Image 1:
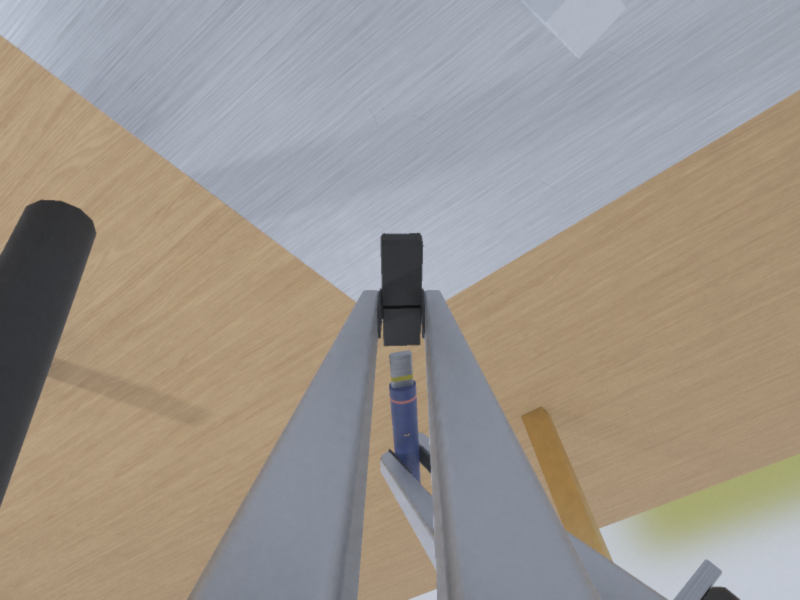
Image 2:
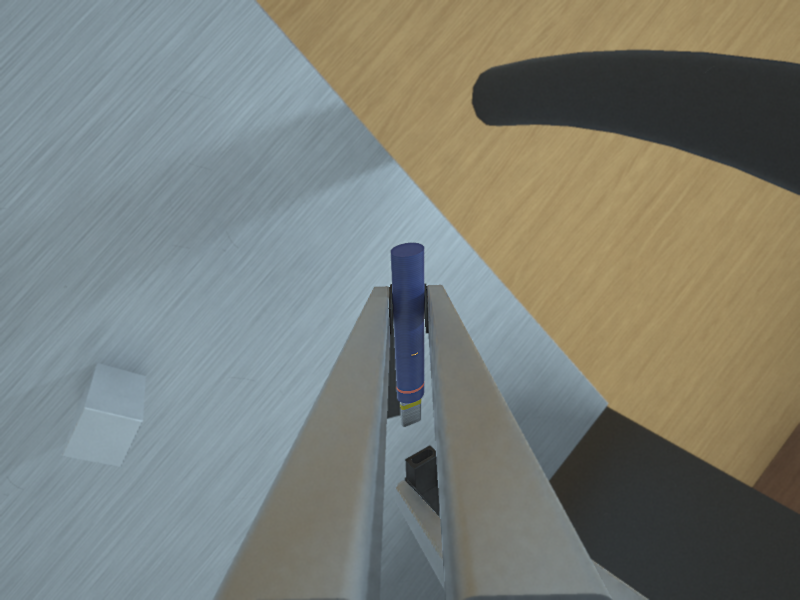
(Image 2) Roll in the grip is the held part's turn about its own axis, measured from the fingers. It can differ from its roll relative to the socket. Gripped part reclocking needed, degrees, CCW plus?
-26.0°
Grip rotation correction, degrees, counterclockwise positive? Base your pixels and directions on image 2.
-26.0°
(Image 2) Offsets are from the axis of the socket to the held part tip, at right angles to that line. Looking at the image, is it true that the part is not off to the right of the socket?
Yes
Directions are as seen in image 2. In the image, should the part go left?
No
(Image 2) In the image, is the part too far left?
Yes
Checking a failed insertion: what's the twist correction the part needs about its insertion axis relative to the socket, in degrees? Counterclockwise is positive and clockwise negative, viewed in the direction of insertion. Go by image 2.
9.1°
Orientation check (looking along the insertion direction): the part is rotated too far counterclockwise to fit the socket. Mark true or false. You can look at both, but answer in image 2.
False
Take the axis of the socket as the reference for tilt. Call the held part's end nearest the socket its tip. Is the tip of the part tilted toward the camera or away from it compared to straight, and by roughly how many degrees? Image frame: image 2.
Away from the camera, 5.6°
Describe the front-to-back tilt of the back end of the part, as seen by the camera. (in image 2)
Leaning toward the camera
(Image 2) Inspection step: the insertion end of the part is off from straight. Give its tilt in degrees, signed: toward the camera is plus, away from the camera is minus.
-5.6°
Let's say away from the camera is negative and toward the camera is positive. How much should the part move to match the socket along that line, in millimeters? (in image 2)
+6.2 mm
